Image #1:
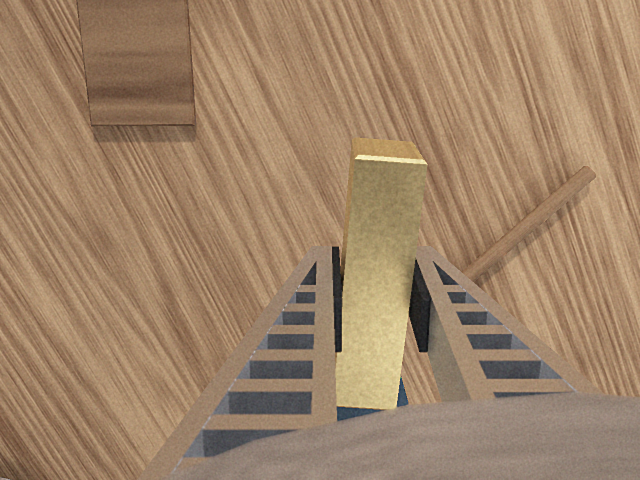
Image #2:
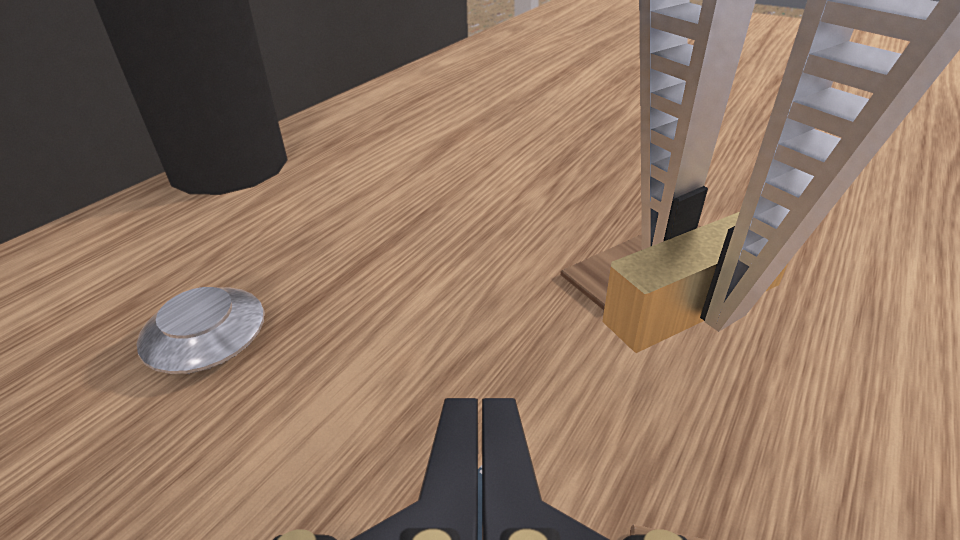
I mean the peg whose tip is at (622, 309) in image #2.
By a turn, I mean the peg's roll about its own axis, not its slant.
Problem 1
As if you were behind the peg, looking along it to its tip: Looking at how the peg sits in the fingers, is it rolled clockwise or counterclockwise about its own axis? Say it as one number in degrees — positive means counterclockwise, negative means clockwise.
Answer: -0.6
